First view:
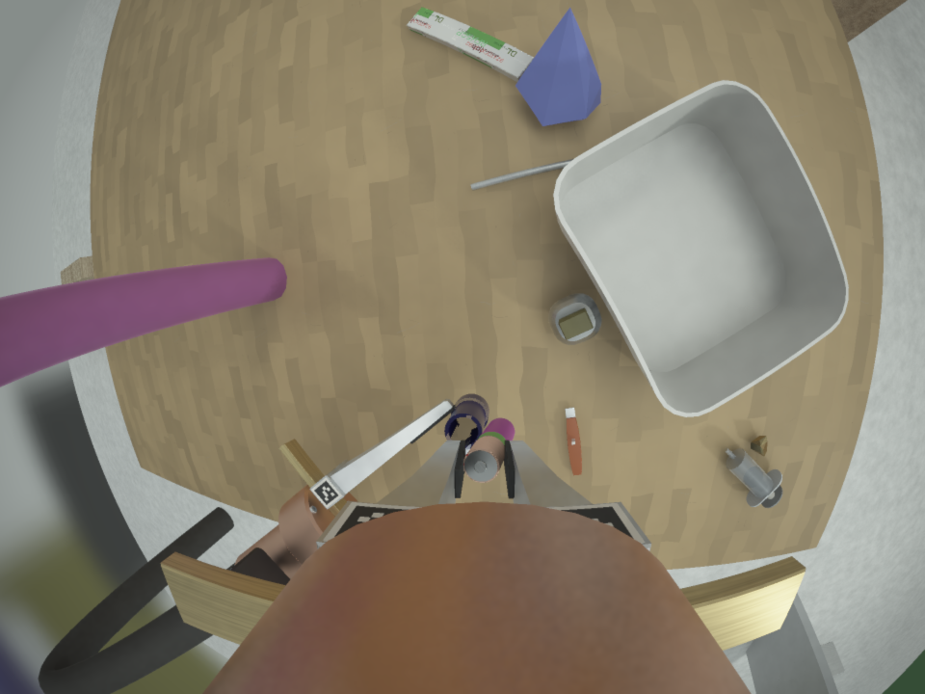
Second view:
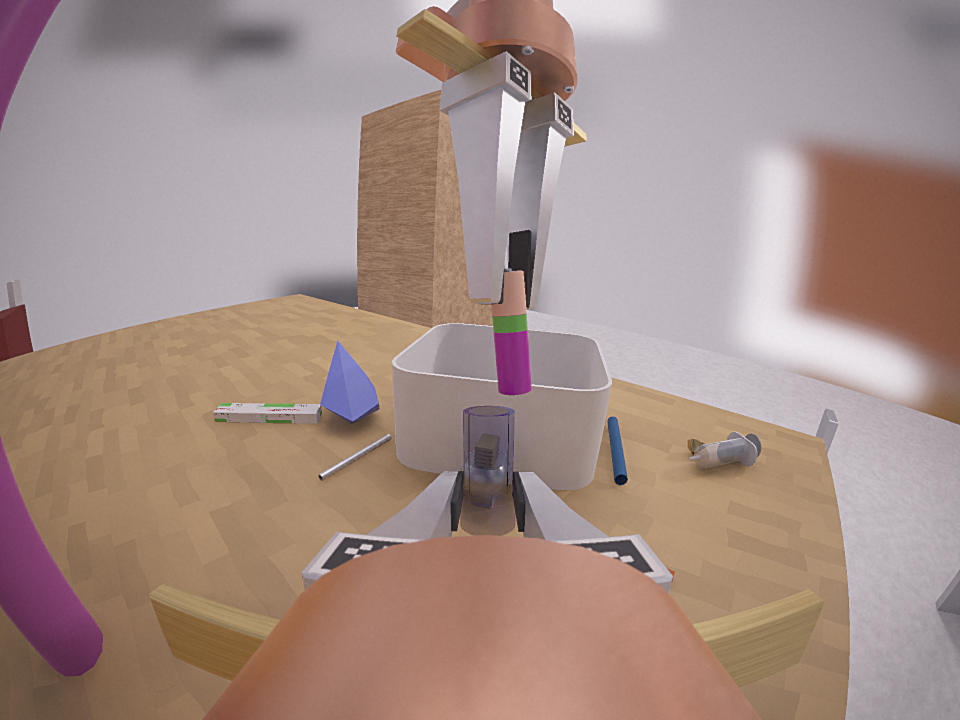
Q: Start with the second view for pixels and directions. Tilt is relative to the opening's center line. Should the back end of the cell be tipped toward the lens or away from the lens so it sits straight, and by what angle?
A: Away from the lens, 6°

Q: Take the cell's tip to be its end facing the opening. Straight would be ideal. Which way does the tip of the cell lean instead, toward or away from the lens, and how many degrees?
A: Away from the lens, 6°

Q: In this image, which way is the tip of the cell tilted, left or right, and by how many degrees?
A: Right, 5 degrees

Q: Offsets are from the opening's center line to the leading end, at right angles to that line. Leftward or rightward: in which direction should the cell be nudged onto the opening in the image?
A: Leftward

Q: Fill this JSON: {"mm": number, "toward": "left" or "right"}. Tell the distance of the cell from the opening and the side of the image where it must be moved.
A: {"mm": 10.5, "toward": "left"}

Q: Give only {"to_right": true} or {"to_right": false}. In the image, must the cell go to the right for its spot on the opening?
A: {"to_right": false}

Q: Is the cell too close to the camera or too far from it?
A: Too far

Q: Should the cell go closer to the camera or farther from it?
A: Closer

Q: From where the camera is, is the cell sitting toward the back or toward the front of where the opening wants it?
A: back
